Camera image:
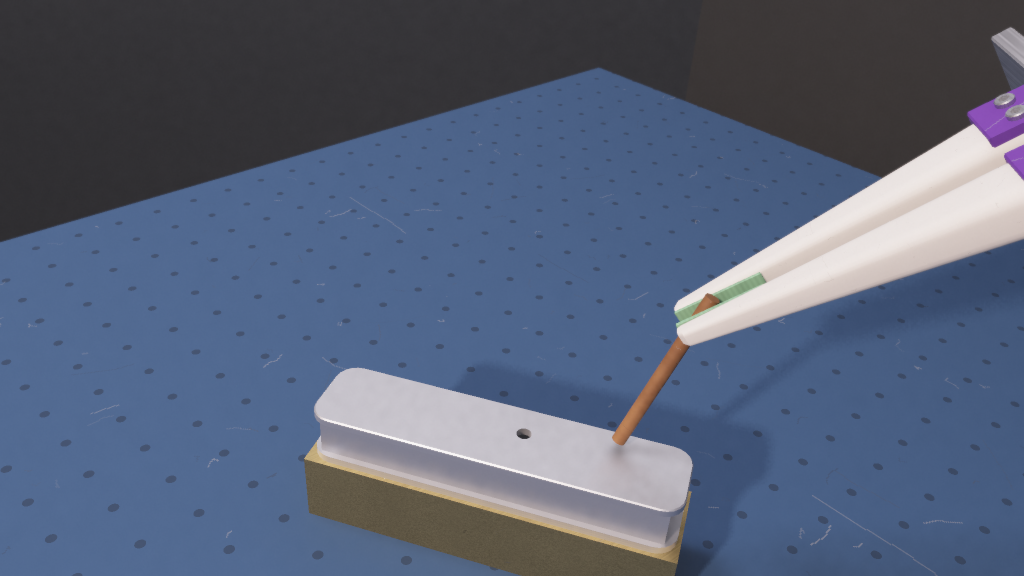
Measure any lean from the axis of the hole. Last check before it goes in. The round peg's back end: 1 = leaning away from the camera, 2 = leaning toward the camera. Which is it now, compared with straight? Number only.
1
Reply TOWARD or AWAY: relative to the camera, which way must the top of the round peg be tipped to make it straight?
TOWARD
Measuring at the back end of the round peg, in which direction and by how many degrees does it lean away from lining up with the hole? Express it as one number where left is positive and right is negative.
-21°
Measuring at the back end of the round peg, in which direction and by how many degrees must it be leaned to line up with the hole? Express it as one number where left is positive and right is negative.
+21°
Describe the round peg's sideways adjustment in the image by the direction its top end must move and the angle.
Left, 21°
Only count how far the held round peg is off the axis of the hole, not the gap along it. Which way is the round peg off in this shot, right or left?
It's off to the right.
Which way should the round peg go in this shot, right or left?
It should go left.
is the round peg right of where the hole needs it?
yes
